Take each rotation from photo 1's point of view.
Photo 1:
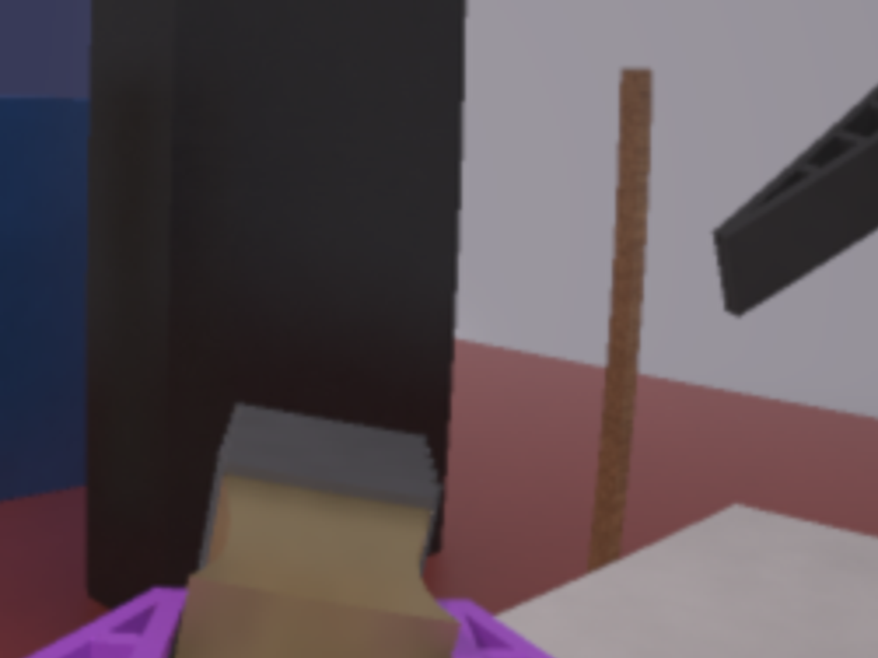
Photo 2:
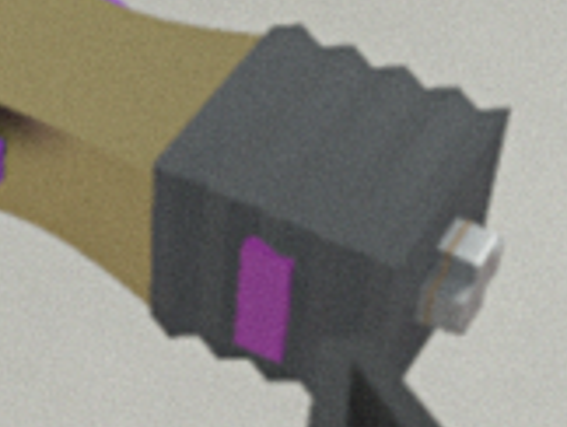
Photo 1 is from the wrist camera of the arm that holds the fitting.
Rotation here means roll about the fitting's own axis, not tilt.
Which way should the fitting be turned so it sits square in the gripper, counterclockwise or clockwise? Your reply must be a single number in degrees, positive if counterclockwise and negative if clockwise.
8
